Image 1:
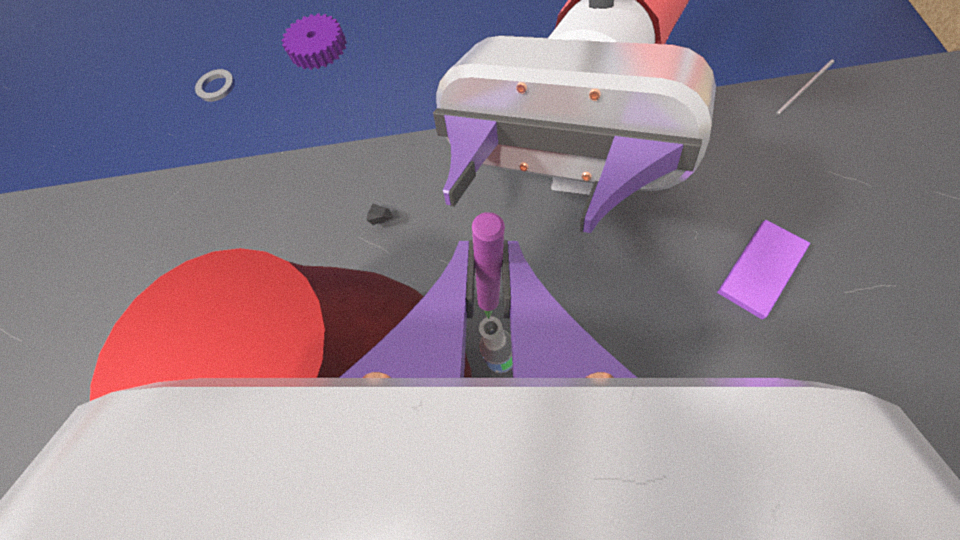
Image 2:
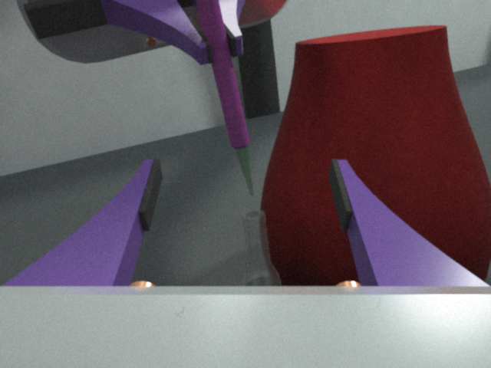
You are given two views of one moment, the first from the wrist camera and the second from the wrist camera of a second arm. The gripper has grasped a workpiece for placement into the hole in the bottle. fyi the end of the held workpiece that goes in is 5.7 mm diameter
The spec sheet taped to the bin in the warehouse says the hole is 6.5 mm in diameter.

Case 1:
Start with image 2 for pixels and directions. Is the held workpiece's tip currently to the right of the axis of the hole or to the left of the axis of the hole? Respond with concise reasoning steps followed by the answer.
Lower end at (252, 195), hole at (253, 214)
Gap along the axis ≈ 10.0 mm
Pushed straight in, it lands at (254, 215)
Its miss has a component of 1.5 px to the right
Scale that way ≈ 2.22 px/mm
Offset = 1.5 / 2.22 = 0.7 mm
=> right

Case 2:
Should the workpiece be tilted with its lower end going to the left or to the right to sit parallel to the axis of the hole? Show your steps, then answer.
Lower end at (252, 195)
50 mm back along its center line: (226, 81)
If it were straight, that would be at (237, 79)
The difference has a component of 11.7 px to the left
At about 2.57 px/mm, that's 11.7 / 2.57 = 4.6 mm
Its top leans asin(4.6 / 50) = 5° that way, so its lower end points to the right
=> left

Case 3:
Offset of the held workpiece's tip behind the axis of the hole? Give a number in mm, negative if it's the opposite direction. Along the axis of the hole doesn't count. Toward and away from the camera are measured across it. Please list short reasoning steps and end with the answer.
Image 2: lower end at (252, 195), hole at (253, 214)
Image 1: lower end at (488, 317), hole at (490, 327)
Let g be the gap along the axis, d the offset away from image 2's camera, and s the offset to the right in image 2
s ≈ 0.7 mm
In image 2 it looks 8.1 mm out along the axis: 0.89 g + 0.45 d = 8.1
In image 1 it looks 4.4 mm out along the axis: 0.26 g - 0.79 d + 0.56 s = 4.4
Solving: g = 10.0 mm, d = -1.8 mm
=> -1.8

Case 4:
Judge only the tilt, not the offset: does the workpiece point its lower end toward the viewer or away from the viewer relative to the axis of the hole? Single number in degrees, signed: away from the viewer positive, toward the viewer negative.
1

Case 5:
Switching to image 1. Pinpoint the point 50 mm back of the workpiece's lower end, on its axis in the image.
(488, 276)

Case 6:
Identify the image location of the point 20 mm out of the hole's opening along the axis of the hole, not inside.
(486, 315)

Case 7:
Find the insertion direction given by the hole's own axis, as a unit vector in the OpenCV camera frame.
[0.09, 0.39, 0.92]

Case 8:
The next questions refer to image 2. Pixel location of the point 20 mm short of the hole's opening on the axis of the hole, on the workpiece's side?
(247, 173)

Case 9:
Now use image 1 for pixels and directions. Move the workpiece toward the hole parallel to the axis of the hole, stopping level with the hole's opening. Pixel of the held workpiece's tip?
(490, 323)
